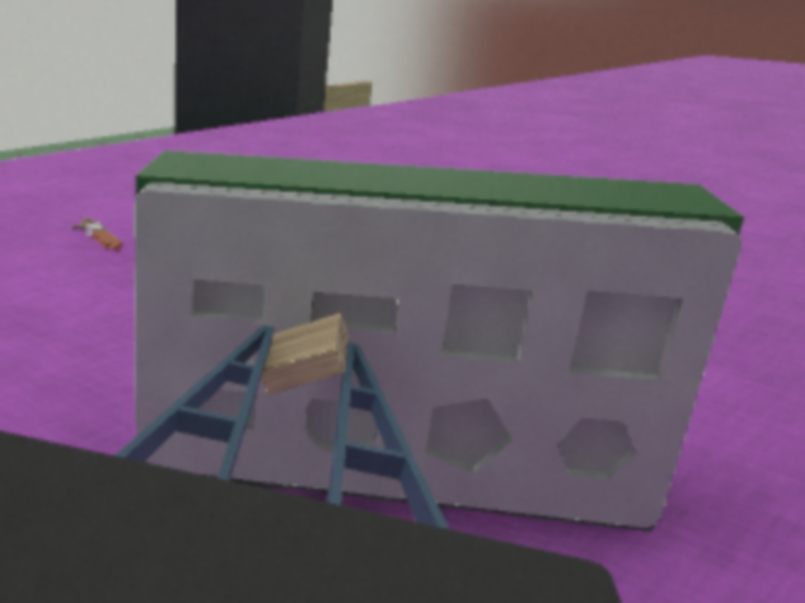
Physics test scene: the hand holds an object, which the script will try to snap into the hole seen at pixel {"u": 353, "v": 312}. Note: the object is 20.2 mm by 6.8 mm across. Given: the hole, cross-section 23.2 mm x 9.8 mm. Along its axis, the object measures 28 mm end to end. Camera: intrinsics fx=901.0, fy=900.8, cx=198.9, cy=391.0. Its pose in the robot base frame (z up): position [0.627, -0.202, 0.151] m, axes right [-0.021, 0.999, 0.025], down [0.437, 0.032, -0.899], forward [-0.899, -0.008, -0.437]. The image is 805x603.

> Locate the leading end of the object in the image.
(309, 335)
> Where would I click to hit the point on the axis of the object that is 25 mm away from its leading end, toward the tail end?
(301, 368)
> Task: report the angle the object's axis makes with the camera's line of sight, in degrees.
20°
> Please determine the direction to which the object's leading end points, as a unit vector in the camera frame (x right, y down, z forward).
[0.18, -0.39, 0.90]
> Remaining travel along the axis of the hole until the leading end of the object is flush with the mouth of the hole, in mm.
4 mm
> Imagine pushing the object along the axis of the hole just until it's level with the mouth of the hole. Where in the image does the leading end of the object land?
(310, 329)
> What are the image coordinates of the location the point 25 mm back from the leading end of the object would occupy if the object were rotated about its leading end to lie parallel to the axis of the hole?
(301, 372)
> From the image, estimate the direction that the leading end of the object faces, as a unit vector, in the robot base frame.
[-0.99, 0.17, -0.04]
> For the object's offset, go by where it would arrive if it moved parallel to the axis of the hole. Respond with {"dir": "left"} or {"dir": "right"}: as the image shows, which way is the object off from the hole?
{"dir": "left"}
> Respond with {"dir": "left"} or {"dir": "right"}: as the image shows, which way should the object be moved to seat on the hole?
{"dir": "right"}
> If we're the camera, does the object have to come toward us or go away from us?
toward us
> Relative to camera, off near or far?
Far
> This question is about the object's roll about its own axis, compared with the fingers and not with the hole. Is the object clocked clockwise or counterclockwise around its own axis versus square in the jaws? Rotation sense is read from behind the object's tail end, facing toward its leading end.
counterclockwise
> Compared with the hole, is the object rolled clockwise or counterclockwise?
counterclockwise
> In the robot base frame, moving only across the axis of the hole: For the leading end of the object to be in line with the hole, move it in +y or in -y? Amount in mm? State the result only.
+y, 11 mm
